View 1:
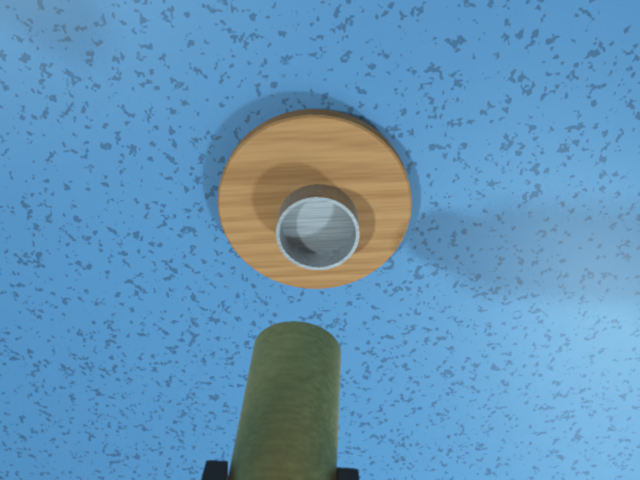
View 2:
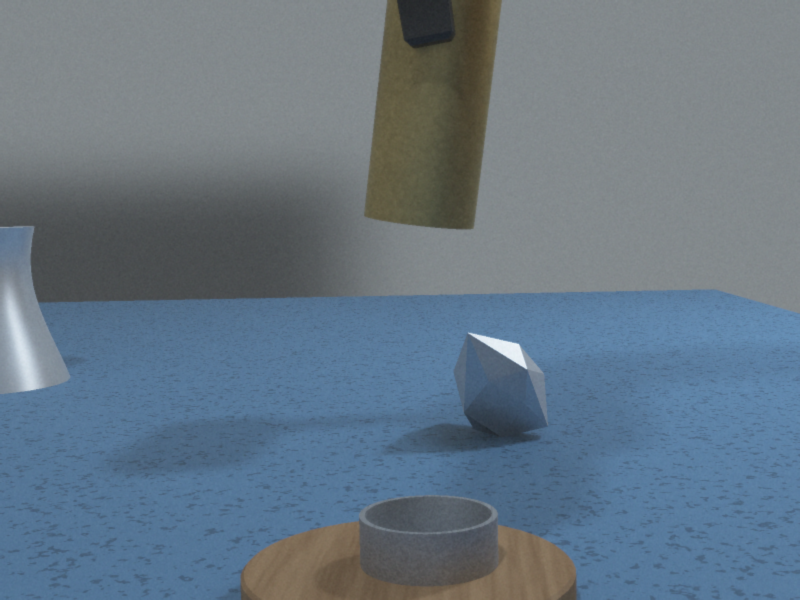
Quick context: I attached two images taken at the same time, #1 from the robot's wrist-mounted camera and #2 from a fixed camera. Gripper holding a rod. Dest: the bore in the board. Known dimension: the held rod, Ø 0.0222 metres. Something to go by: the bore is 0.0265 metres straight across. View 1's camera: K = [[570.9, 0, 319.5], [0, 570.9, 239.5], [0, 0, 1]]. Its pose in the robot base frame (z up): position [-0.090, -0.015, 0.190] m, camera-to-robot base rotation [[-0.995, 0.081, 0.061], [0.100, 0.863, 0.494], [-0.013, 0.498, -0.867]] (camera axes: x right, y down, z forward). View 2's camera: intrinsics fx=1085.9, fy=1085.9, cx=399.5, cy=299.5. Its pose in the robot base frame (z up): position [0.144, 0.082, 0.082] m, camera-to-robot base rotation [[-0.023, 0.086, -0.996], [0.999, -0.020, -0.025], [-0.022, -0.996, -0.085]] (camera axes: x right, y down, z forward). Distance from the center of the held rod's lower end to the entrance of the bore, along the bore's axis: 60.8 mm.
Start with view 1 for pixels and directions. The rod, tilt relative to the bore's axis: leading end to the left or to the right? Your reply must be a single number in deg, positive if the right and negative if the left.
2

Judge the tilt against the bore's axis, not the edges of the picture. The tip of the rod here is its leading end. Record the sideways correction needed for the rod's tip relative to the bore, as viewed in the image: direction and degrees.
Left, 2°

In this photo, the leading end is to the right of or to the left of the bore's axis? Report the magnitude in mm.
4.2 mm left

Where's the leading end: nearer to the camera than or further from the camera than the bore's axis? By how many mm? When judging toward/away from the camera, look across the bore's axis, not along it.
0.1 mm nearer

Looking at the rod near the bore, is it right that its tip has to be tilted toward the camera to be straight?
No
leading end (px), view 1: (297, 351)
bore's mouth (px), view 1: (317, 234)
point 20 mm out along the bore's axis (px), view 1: (316, 266)
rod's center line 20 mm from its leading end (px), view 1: (289, 420)
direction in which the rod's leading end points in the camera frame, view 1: [0.06, -0.61, 0.79]
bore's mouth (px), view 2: (428, 513)
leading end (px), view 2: (418, 221)
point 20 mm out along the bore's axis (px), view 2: (426, 418)
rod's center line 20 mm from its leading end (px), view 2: (430, 121)
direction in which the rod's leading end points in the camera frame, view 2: [-0.11, 0.98, 0.15]
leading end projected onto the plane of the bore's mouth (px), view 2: (424, 519)
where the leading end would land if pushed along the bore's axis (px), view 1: (305, 234)

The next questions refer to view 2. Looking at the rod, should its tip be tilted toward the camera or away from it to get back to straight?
toward

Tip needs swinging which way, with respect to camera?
Toward the camera.
